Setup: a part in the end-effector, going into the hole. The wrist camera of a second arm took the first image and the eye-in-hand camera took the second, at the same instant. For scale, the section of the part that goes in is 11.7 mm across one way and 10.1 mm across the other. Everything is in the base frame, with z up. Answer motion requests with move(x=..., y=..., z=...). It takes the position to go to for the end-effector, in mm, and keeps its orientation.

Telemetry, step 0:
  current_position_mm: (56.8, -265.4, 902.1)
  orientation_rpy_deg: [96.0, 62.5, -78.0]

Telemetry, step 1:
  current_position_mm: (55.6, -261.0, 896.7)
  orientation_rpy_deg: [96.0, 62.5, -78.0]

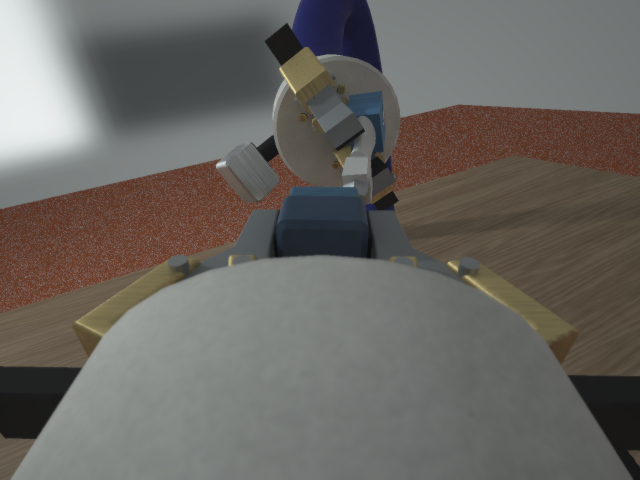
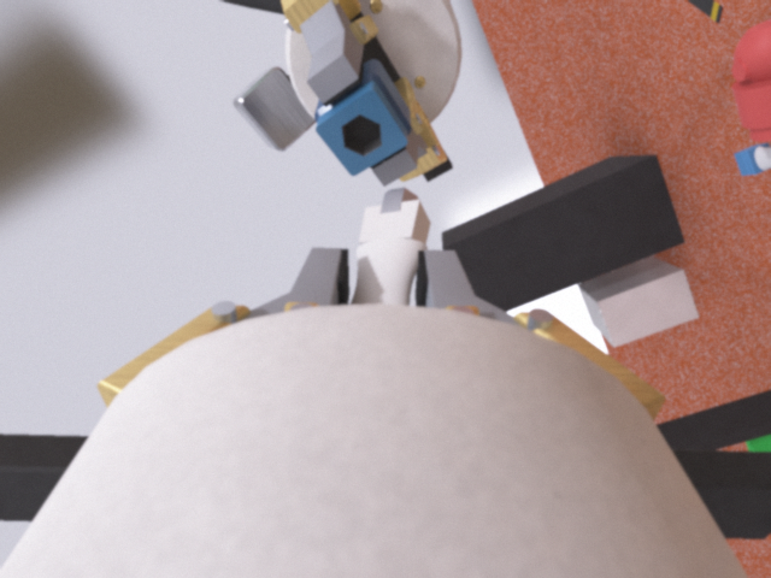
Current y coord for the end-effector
-261.0 mm
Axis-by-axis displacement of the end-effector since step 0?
(-1.2, 4.4, -5.4)
